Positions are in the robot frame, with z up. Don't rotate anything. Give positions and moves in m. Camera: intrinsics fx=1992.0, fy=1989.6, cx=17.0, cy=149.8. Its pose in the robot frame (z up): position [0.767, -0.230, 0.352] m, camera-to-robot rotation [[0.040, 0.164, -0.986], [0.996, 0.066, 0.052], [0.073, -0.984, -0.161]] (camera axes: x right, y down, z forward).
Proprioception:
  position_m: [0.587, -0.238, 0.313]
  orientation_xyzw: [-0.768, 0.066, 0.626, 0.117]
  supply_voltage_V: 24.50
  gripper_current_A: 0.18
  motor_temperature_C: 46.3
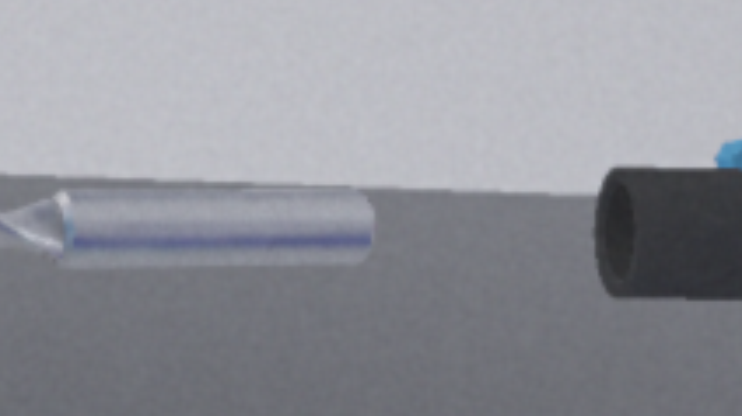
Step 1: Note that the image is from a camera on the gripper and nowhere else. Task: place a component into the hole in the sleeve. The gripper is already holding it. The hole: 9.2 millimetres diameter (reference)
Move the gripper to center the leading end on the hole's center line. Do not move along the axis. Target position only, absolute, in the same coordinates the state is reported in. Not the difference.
[0.585, -0.238, 0.312]
